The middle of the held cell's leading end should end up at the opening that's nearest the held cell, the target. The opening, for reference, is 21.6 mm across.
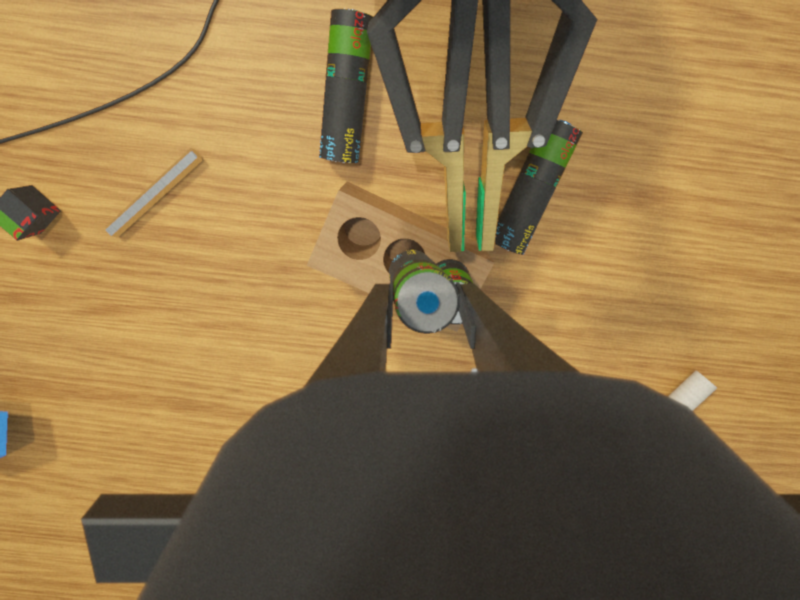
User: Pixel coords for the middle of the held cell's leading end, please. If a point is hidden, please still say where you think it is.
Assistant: (412, 273)
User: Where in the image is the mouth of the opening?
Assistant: (404, 259)
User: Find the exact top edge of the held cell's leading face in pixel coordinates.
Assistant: (412, 250)
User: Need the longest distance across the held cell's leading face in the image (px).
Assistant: 47 px
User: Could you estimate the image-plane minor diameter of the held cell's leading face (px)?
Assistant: 46 px
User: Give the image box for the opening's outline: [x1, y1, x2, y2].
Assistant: [383, 238, 426, 280]
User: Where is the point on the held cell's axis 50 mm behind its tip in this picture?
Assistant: (421, 291)
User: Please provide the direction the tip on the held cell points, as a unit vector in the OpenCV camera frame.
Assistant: [-0.05, -0.18, 0.98]
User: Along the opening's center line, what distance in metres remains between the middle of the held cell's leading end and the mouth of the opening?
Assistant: Hard to tell when looking along the axis: about 0.013 to 0.041 m. A side view would help.
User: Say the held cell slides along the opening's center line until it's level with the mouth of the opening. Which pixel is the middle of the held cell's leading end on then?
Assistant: (410, 258)
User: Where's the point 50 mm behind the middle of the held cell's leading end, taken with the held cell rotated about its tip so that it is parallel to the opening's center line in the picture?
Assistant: (415, 310)
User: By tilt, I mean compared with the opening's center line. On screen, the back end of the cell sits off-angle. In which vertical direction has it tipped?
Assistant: Up
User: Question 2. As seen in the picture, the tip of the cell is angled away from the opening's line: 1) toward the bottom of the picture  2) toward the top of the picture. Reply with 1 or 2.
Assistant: 1
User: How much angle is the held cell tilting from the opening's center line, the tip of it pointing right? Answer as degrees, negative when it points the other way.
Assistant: -3
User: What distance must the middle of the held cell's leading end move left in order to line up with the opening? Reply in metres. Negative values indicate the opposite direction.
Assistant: 0.003
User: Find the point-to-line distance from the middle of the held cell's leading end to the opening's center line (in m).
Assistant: 0.003 m
